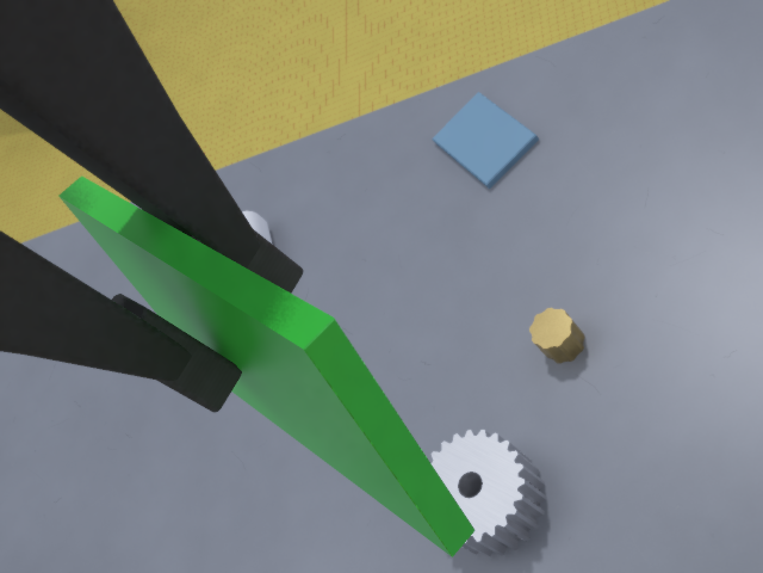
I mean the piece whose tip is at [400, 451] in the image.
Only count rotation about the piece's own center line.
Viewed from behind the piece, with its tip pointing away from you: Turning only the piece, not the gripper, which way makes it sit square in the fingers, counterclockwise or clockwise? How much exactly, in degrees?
clockwise, 15°
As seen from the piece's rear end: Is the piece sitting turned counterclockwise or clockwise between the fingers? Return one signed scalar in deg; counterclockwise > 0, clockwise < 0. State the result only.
+15
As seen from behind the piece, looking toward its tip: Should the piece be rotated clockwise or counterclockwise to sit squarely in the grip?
clockwise
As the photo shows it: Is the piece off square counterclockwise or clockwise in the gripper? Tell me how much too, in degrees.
clockwise, 15°
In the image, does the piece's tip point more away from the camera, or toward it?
toward
